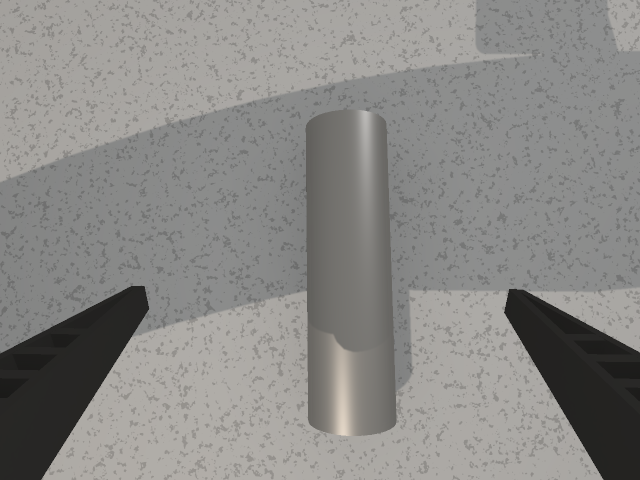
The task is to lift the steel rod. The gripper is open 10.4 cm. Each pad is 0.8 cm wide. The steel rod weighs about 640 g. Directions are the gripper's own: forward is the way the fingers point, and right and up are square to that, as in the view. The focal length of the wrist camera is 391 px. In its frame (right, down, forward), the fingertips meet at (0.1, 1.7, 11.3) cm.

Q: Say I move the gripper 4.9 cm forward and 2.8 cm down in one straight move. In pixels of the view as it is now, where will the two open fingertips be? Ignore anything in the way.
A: (207, 293) and (447, 296)

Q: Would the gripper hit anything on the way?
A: Yes

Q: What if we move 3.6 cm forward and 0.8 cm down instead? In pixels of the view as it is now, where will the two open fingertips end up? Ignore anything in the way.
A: (191, 266) and (463, 268)

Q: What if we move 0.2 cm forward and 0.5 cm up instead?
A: (145, 278) and (507, 281)
